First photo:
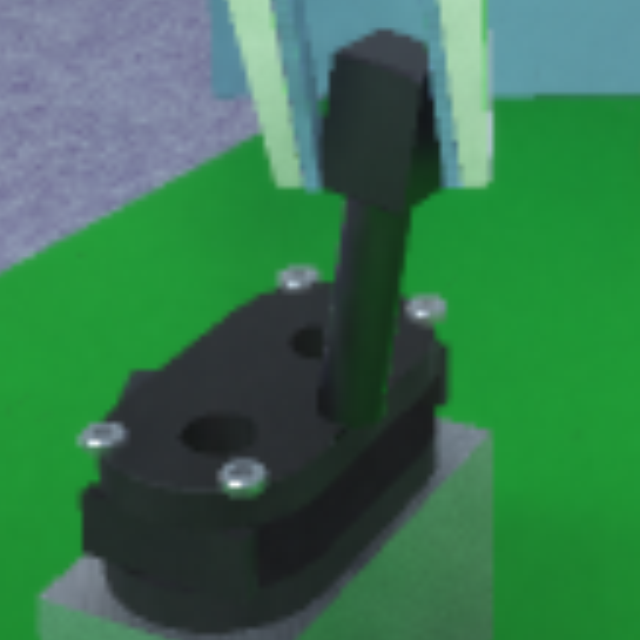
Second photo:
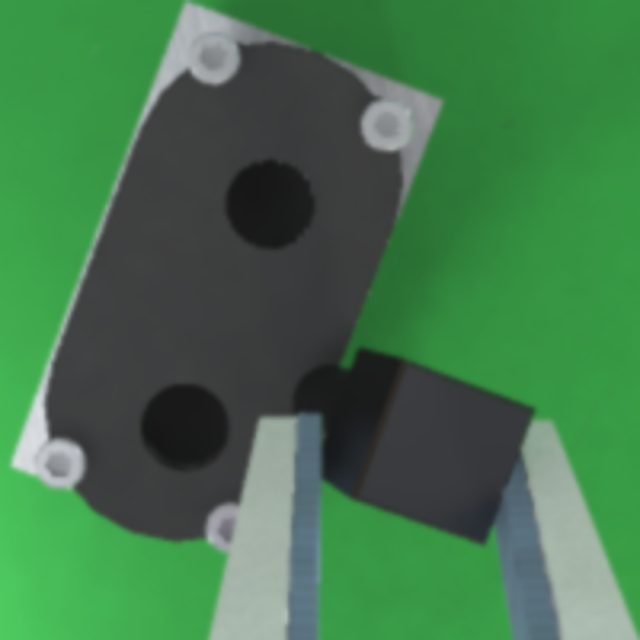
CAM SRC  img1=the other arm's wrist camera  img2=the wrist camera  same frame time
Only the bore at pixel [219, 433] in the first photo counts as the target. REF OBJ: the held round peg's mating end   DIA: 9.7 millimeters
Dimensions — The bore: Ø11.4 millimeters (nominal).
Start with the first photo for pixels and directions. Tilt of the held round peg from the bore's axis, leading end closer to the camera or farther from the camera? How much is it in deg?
1 degree closer
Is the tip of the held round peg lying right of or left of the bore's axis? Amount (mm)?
18.6 mm right
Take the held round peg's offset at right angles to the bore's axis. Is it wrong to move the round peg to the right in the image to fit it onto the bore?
Yes
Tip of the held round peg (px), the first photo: [349, 410]
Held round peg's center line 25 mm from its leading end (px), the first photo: [372, 249]
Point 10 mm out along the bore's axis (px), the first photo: [217, 370]
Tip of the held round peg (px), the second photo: [330, 403]
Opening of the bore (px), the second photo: [184, 427]
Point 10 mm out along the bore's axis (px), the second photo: [181, 439]
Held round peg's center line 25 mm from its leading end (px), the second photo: [374, 422]
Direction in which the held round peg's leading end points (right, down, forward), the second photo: [-0.19, -0.03, 0.98]
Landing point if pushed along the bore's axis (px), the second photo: [329, 400]
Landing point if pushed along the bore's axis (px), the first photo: [349, 427]
